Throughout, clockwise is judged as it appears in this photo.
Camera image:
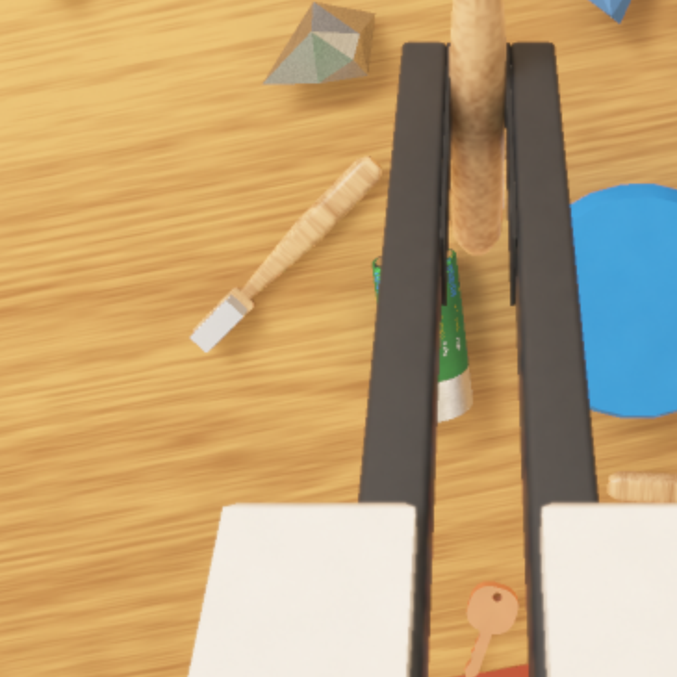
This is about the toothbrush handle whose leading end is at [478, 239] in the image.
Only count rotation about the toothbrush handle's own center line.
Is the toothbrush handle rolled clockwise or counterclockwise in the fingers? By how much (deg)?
clockwise, 5°
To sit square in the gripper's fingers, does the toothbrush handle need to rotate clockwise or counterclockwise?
counterclockwise
